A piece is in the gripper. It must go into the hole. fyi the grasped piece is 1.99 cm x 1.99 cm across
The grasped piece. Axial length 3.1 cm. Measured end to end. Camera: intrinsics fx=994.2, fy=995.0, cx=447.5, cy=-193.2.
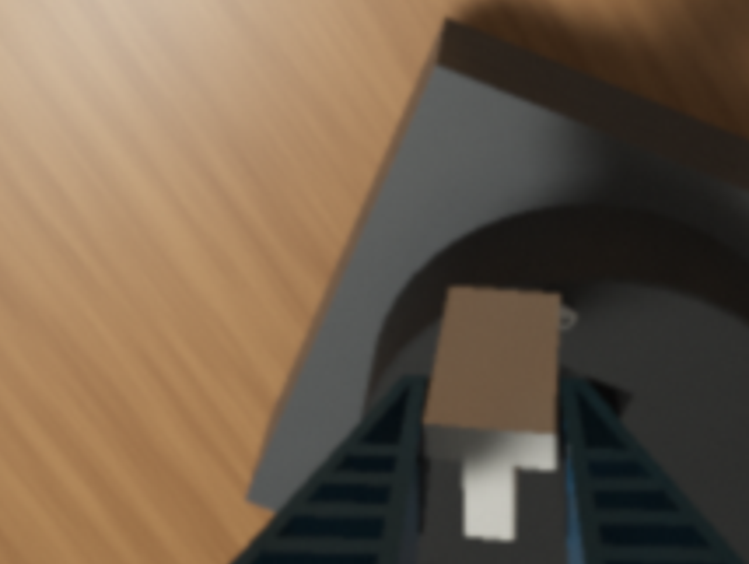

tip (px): (504, 338)
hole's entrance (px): (566, 414)
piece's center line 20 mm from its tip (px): (495, 426)
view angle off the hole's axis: 44.3°
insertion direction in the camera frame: [0.08, -0.23, 0.97]
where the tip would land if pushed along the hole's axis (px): (505, 297)
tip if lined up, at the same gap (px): (568, 460)
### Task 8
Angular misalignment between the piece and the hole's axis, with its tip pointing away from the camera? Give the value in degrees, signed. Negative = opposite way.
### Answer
+1.0
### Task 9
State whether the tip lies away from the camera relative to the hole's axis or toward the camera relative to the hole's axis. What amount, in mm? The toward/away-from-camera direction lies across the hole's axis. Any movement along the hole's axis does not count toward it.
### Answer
26.6 mm toward
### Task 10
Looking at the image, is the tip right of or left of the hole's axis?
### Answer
left
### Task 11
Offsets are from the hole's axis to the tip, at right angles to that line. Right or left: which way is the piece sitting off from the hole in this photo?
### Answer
left
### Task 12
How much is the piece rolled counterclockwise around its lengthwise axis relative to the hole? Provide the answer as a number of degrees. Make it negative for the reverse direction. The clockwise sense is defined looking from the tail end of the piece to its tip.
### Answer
+23.0
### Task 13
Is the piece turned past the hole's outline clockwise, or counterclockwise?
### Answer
counterclockwise
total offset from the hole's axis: 29.0 mm
